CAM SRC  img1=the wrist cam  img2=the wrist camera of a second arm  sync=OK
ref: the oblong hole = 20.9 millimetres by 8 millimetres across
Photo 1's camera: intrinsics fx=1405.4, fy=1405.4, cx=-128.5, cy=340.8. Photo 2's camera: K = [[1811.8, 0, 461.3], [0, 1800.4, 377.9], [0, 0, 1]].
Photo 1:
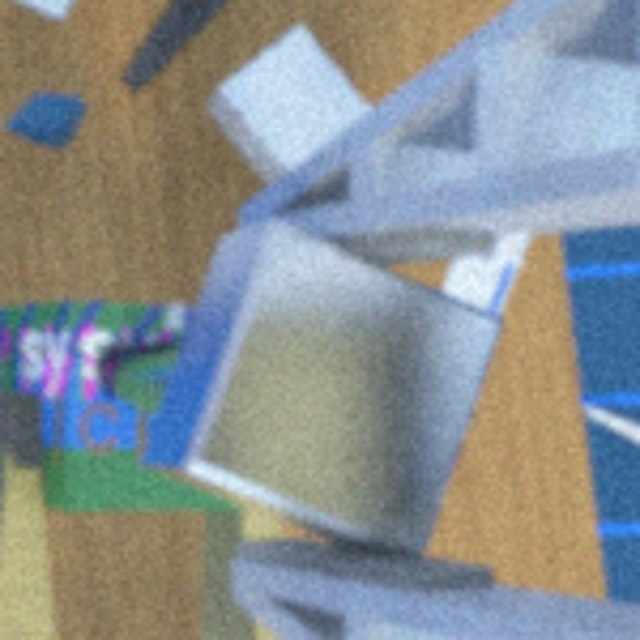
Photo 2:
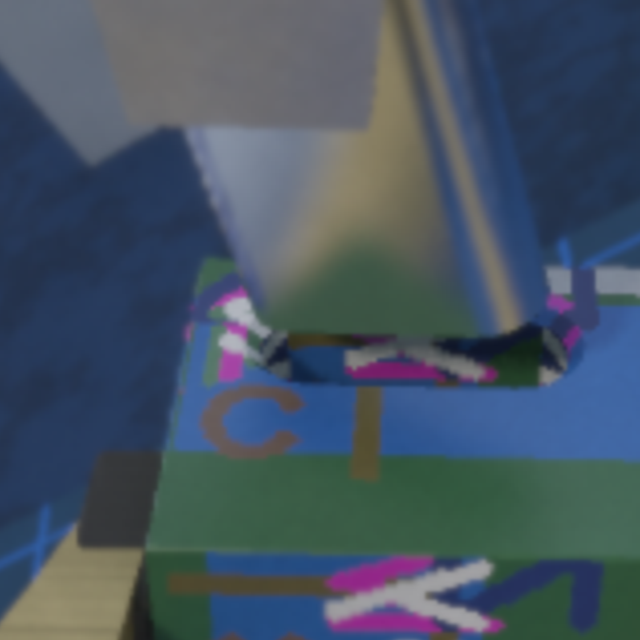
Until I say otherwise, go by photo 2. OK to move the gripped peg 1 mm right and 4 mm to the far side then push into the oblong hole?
No. Swing the gripped peg's back end 15° right, pivoting on its tip. Turn it 20° counterclockwise, as seen from its back end. Then make that move, and slide it straight in.
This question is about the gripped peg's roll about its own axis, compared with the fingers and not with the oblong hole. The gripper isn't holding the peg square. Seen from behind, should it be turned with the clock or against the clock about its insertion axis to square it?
It should be turned against the clock.
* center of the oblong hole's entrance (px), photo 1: [159, 368]
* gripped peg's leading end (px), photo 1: [180, 399]
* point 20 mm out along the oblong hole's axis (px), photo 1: [248, 367]
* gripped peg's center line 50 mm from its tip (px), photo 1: [350, 391]
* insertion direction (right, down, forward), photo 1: [-0.40, 0.03, 0.92]
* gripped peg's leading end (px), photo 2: [400, 303]
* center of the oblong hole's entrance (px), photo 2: [415, 340]
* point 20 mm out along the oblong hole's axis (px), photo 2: [419, 79]
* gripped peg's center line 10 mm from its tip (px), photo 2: [357, 171]
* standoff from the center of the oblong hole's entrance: 6 mm
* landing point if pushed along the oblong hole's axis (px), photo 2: [399, 381]
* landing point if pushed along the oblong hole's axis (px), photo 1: [153, 398]
